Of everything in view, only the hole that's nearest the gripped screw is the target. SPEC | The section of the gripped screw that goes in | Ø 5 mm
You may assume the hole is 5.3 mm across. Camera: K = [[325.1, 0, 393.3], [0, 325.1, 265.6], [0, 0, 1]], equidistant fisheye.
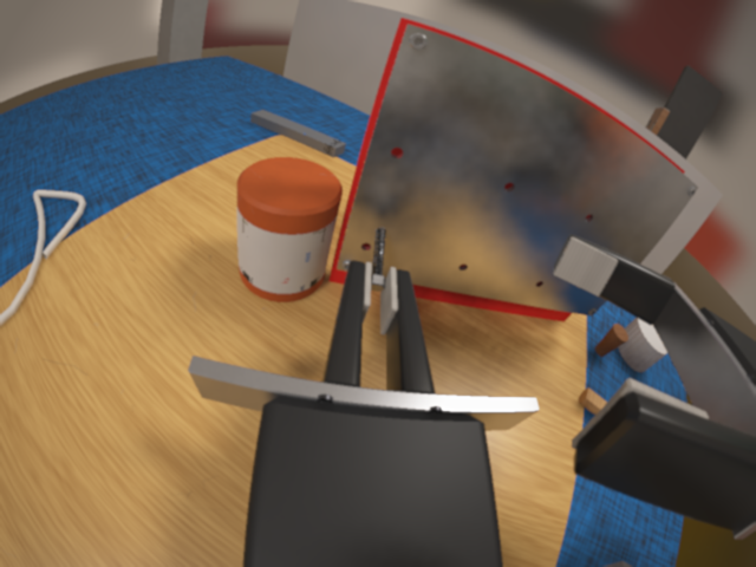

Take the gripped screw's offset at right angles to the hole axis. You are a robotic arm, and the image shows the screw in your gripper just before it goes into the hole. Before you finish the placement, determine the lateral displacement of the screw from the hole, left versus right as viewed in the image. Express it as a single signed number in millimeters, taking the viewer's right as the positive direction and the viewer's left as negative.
+6.9 mm

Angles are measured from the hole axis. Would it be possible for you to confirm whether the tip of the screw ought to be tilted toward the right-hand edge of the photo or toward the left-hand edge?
It ought to be tilted toward the left-hand edge.

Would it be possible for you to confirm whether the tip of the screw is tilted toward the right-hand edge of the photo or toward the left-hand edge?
It is tilted toward the right-hand edge.

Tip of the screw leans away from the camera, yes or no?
No

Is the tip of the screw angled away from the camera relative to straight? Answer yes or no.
no

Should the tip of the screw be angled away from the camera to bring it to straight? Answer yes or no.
yes

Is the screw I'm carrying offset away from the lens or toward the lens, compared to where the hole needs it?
It's offset toward the lens.
